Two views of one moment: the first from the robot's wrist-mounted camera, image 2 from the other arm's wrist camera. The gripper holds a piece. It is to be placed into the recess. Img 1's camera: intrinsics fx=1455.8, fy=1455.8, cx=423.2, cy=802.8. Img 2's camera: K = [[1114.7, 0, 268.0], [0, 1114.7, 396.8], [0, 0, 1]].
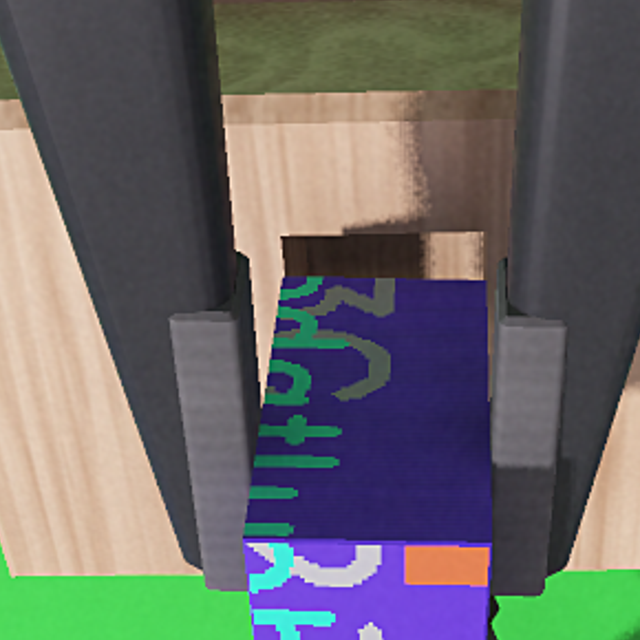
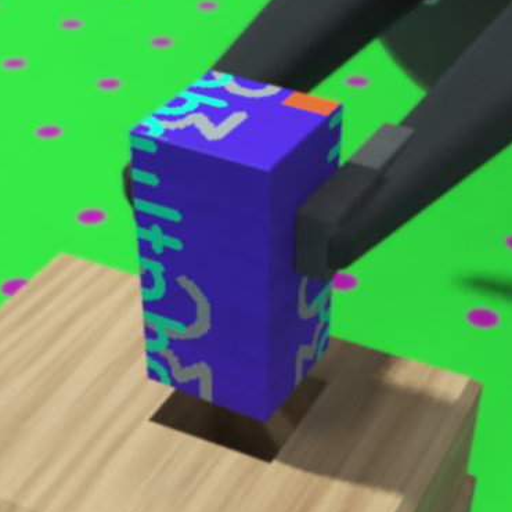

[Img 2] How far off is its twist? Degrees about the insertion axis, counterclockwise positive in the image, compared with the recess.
-2

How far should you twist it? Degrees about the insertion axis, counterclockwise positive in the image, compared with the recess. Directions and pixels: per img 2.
+2
